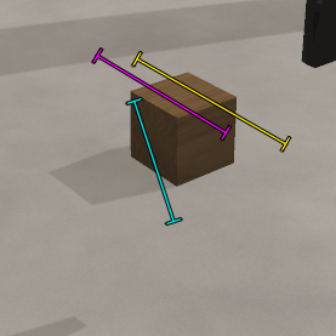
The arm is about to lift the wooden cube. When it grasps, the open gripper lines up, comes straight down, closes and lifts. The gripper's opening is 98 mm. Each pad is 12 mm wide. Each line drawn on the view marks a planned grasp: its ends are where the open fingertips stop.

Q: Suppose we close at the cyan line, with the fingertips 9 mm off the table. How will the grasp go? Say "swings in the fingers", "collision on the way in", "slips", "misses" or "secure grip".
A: slips
